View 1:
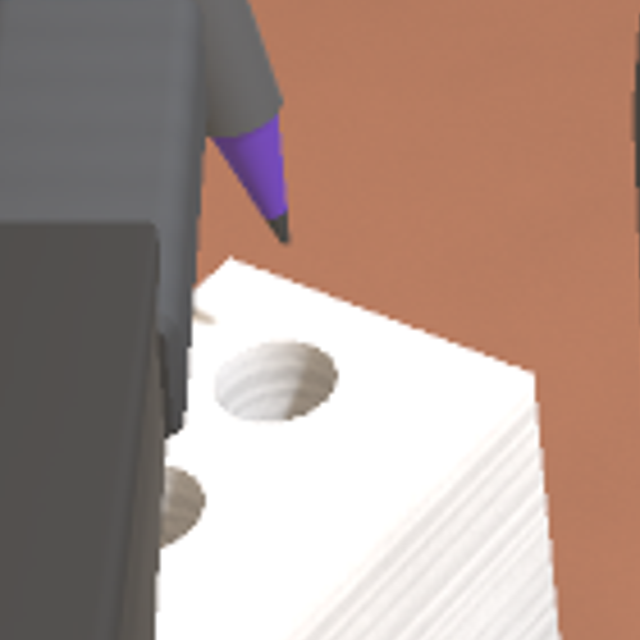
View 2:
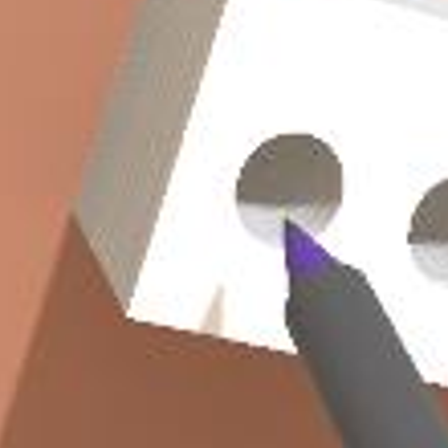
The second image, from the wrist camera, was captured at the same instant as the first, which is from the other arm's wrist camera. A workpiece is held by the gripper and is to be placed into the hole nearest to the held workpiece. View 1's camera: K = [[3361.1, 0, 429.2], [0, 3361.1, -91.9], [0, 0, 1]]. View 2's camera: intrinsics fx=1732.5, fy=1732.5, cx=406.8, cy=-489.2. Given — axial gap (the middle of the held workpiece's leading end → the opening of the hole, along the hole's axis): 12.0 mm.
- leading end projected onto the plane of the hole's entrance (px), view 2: [251, 182]
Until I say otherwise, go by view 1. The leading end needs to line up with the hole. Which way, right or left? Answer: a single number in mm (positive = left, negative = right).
2.6
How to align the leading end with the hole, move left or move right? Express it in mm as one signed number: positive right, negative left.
-2.6
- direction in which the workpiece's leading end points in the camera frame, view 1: [0.26, 0.85, 0.45]
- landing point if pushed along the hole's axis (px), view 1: [301, 354]
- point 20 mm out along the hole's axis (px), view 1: [246, 191]
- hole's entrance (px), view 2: [290, 190]
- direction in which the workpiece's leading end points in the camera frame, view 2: [-0.32, -0.12, 0.94]
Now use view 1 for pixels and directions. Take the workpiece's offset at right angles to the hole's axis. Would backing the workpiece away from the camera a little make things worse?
Yes
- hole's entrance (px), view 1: [275, 381]
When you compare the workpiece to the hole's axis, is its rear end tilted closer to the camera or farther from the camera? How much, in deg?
farther, 5.2°
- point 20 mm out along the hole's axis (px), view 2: [356, 261]
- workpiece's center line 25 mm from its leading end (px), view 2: [373, 394]
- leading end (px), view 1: [285, 243]
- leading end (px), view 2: [286, 222]
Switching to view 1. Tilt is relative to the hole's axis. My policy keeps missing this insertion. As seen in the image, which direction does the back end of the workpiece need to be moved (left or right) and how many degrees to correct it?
Right, 9.5 degrees
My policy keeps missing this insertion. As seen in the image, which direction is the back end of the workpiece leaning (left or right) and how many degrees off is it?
Left, 9.5 degrees
